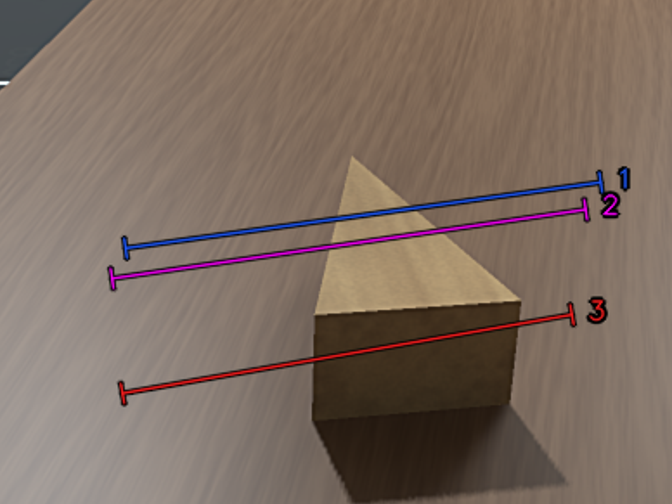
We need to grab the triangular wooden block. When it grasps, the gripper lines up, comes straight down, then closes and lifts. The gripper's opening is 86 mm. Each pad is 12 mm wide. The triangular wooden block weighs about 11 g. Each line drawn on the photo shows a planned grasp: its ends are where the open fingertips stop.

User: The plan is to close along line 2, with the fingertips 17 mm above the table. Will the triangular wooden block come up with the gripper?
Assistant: Yes.
